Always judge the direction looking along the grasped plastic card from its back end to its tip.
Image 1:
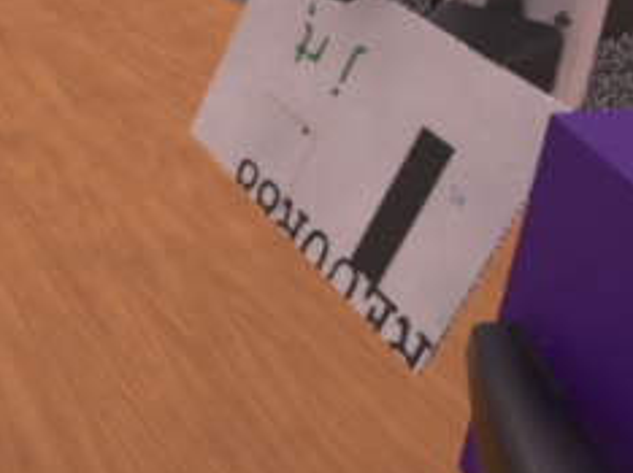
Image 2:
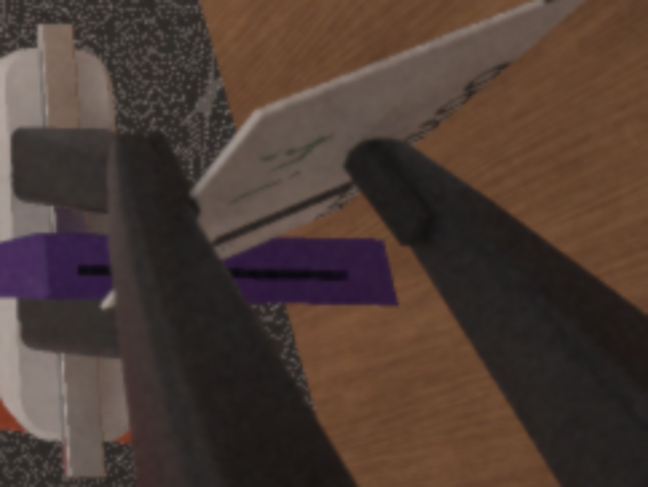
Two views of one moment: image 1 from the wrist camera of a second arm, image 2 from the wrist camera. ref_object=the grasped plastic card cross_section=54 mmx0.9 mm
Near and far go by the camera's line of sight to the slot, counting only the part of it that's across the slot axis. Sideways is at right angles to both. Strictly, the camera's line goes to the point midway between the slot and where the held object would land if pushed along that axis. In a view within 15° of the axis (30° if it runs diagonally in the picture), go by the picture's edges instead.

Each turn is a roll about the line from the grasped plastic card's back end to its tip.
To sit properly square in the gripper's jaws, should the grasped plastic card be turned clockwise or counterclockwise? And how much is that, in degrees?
20° clockwise

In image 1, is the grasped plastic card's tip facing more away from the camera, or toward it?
toward

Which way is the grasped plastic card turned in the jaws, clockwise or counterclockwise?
counterclockwise
